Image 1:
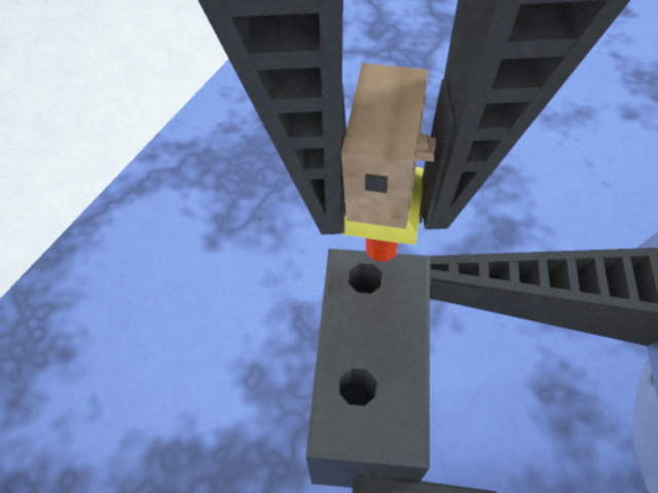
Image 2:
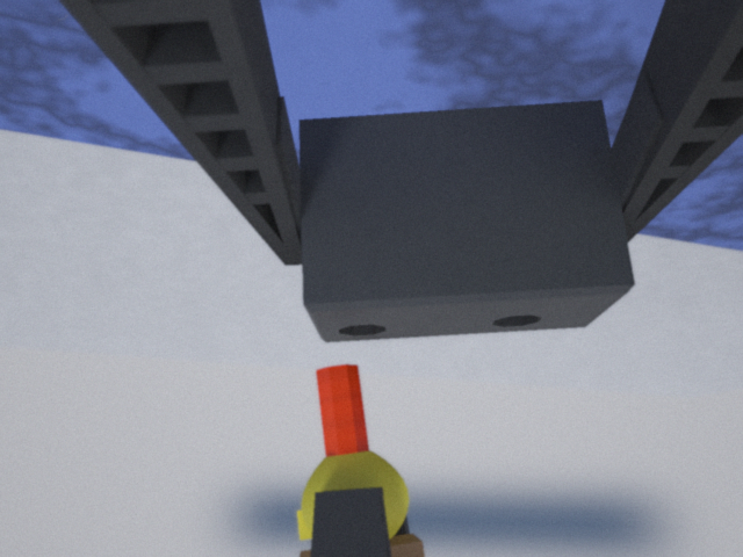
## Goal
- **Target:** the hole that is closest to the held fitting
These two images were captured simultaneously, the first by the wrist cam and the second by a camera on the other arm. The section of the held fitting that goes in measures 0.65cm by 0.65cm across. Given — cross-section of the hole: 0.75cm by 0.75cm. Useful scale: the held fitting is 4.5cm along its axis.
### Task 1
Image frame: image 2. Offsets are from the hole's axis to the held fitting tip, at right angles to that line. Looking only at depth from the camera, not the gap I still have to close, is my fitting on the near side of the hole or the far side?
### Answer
It's on the near side.
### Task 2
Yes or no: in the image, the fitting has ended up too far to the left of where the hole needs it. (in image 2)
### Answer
Yes
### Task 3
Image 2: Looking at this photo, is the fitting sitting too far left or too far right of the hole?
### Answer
It's sitting too far left.
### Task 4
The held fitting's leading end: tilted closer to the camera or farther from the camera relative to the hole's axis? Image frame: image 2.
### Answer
closer
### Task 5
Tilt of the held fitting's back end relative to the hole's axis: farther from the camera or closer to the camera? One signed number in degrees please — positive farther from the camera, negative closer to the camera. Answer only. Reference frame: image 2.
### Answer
2
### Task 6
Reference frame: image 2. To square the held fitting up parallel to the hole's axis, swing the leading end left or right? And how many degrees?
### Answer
right, 5°
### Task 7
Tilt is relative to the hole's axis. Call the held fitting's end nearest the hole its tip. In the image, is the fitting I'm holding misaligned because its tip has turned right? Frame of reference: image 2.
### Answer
No
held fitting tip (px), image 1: [381, 248]
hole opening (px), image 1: [365, 278]
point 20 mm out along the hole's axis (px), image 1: [369, 228]
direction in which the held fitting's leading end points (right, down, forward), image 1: [0.07, 0.45, 0.89]
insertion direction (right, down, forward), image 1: [0.01, 0.52, 0.85]
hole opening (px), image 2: [362, 330]
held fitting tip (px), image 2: [336, 367]
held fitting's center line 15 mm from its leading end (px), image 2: [349, 468]
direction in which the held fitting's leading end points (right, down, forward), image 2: [-0.14, -0.96, 0.25]
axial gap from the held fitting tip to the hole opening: 6 mm
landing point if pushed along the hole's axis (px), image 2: [335, 327]
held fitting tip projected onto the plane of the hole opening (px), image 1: [379, 263]
